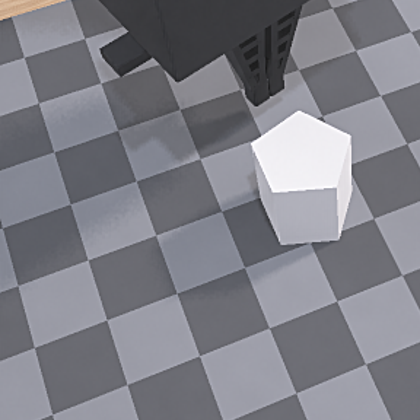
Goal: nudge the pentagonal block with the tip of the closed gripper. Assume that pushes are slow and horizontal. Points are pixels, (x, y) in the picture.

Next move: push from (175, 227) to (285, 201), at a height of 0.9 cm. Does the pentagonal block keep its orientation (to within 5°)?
Yes.
